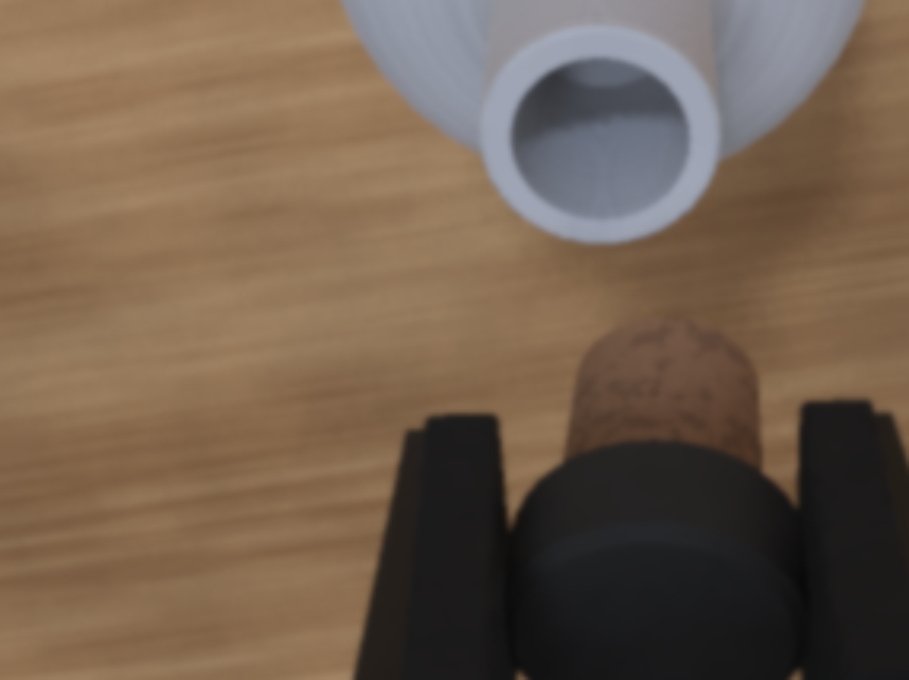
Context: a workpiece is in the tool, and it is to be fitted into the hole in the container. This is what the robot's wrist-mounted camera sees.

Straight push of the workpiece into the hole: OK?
Not yet. Swing the workpiece's tail end 3° right and 4° toward the camera, pivoting on its tip. Shift the workpiece 5.5 mm left and 3.0 mm toward the camera. Then slide it straight in.
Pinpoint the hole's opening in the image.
[600, 141]
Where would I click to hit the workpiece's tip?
[667, 389]
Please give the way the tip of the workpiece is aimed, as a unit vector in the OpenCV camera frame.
[0.03, -0.74, 0.67]
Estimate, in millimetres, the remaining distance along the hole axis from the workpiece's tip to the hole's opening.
34.5 mm
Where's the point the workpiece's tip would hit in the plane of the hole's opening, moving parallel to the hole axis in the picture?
[660, 169]
